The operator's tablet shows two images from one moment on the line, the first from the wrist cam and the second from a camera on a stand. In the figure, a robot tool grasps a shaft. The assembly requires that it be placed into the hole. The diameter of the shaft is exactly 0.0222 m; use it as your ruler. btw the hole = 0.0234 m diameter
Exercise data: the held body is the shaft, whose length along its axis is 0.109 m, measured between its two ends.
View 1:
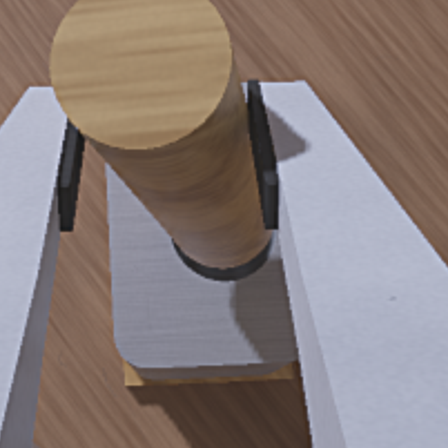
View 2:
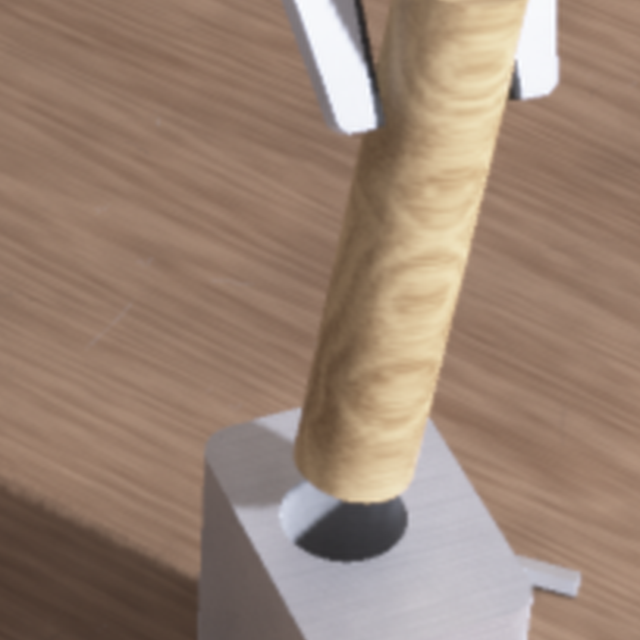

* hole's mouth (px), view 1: (223, 227)
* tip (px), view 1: (221, 214)
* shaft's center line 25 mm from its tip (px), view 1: (209, 191)
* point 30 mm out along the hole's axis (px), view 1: (229, 203)
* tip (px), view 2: (353, 460)
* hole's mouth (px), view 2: (343, 516)
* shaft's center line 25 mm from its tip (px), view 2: (378, 355)
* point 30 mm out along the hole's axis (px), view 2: (352, 395)
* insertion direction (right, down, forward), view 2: [-0.05, 0.78, 0.63]
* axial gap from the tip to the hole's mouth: 14.4 mm
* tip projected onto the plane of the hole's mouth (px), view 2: (349, 516)
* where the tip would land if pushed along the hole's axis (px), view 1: (219, 225)
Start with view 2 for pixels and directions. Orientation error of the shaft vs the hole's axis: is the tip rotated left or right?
left
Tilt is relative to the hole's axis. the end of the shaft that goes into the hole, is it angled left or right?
left
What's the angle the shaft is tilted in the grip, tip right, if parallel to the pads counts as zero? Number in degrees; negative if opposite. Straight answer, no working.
-7
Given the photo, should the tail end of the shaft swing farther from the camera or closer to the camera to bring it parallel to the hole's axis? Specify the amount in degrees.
3° closer
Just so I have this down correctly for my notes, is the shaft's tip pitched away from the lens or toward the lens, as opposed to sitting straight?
Toward
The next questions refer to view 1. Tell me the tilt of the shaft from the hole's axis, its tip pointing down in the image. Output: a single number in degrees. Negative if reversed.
0
